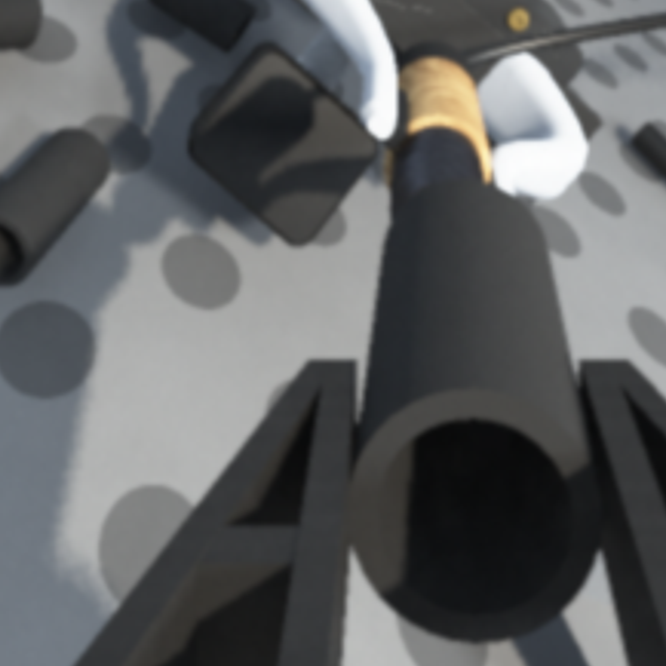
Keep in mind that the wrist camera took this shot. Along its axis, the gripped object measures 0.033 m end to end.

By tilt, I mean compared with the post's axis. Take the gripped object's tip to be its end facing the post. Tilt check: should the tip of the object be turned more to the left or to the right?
left

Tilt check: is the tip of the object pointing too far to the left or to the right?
right

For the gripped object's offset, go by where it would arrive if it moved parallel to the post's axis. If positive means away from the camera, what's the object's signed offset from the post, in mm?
-5.4 mm

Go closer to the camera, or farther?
Farther.

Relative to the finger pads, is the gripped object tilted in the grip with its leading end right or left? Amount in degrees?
2° right

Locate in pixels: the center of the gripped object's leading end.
(465, 261)

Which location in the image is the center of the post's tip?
(440, 222)

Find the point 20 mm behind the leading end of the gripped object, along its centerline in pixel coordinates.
(469, 388)

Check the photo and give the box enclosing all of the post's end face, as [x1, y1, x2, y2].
[399, 182, 481, 263]

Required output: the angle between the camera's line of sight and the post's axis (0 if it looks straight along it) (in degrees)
27

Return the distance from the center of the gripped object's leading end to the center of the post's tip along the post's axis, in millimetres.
19.2

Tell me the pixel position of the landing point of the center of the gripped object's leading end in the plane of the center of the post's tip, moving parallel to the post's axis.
(456, 180)

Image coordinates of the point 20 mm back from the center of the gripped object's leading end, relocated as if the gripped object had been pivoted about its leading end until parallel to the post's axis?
(479, 388)
